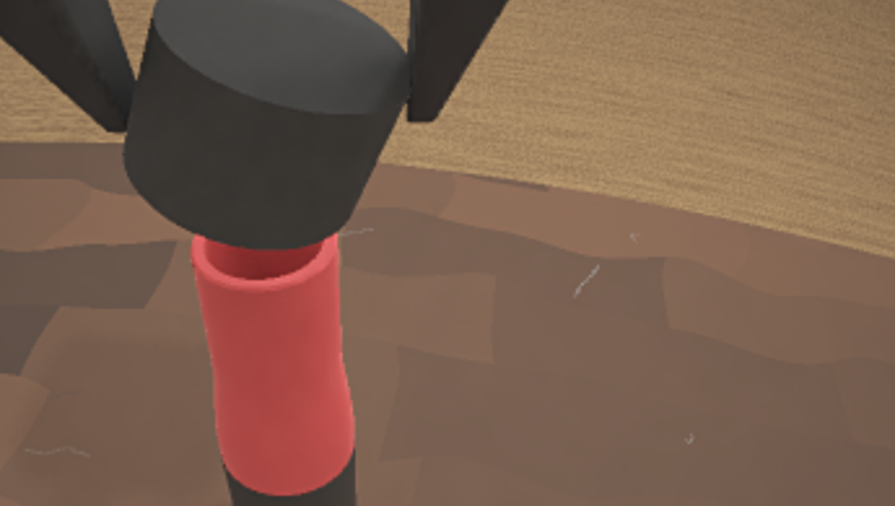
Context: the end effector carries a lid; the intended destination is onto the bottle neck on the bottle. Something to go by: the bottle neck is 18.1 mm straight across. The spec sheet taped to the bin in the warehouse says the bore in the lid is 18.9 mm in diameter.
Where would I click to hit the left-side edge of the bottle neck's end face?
[190, 250]
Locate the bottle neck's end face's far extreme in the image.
[258, 199]
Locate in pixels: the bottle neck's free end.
[263, 240]
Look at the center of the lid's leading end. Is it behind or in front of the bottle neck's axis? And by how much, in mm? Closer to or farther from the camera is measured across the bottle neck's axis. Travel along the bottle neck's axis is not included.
12 mm in front
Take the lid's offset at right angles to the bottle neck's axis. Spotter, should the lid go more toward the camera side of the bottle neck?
No
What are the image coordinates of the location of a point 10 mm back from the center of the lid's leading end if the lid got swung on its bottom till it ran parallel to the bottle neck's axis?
[231, 76]
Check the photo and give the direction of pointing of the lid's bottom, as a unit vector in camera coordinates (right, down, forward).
[-0.35, 0.53, 0.77]
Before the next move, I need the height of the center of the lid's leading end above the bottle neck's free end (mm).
18
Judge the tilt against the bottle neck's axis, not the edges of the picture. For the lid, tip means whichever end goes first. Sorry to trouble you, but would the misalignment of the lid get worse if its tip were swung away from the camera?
Yes
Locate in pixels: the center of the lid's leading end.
[241, 168]
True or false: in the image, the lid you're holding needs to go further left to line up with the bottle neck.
False
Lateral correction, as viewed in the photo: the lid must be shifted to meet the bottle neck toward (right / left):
Right
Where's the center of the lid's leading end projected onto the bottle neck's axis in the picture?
[249, 109]
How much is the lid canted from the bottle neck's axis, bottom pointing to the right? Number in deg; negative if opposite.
-20
